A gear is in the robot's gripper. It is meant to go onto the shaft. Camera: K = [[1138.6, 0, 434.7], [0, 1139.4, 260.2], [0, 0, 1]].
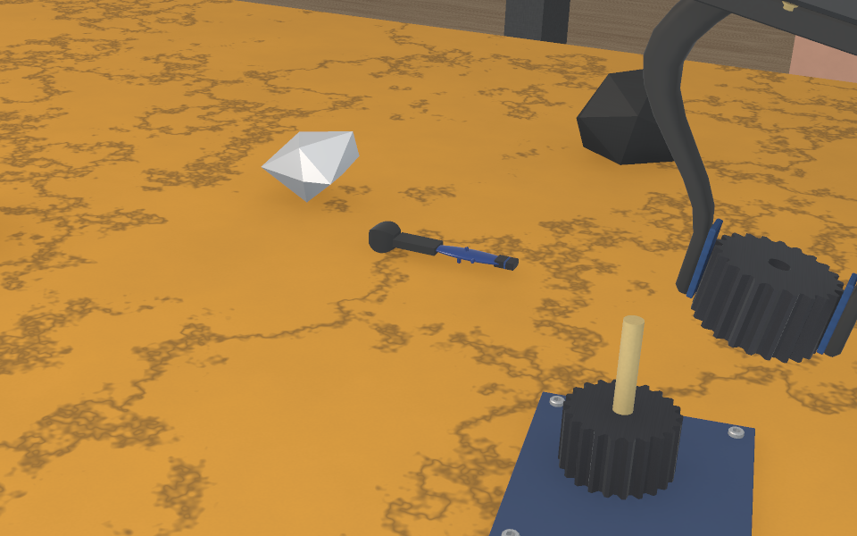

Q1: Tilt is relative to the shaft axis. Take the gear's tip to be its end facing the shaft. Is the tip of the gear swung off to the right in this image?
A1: No.
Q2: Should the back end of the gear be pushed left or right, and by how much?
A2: Left, 12°
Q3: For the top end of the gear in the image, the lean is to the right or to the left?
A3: right
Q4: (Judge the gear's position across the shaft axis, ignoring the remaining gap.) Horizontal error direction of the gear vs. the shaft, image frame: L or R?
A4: R
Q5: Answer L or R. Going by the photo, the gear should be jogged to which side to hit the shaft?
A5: L
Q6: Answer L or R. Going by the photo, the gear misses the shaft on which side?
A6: R
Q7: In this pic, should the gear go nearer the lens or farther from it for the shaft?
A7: Farther
